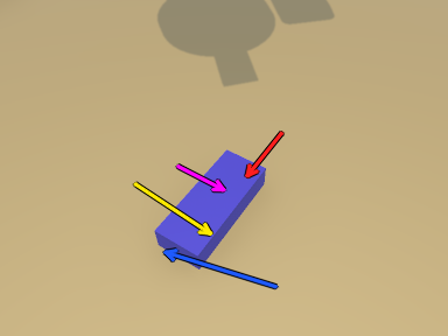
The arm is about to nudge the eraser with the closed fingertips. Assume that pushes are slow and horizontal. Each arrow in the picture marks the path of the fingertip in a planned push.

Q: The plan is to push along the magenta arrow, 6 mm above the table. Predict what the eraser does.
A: It slides, and turns clockwise by about 25° (seen from above).
